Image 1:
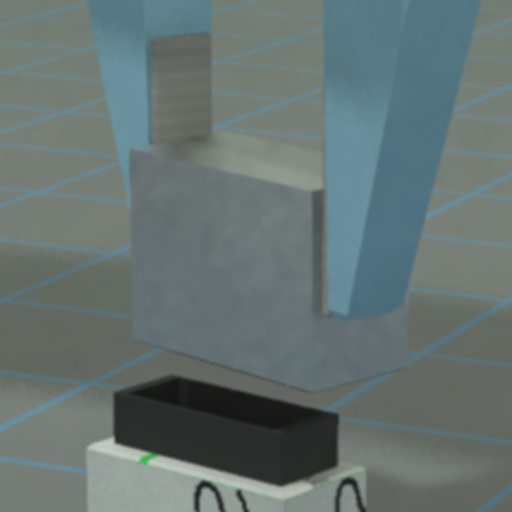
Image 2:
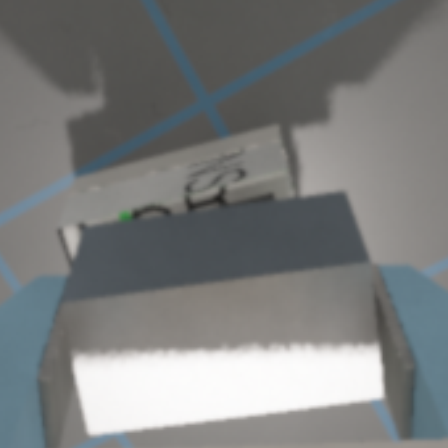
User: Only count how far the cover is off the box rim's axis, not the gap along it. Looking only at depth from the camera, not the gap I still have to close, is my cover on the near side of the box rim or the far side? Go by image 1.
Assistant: It's on the near side.
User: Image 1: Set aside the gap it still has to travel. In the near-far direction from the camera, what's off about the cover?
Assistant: It's too near the camera.
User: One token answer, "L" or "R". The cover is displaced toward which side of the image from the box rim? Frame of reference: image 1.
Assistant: R
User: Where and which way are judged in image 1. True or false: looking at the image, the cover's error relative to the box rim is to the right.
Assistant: True
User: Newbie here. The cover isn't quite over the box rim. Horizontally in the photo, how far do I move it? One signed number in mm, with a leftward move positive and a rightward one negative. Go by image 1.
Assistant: +6.4 mm
